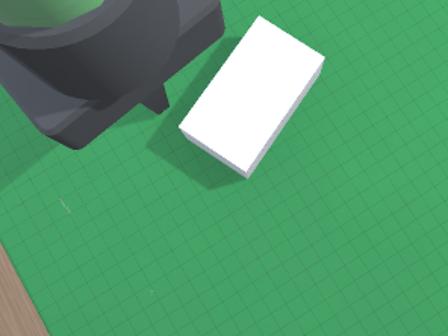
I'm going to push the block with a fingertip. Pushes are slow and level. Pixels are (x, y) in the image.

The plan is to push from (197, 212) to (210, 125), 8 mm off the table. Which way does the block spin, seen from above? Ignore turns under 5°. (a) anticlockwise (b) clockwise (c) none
b
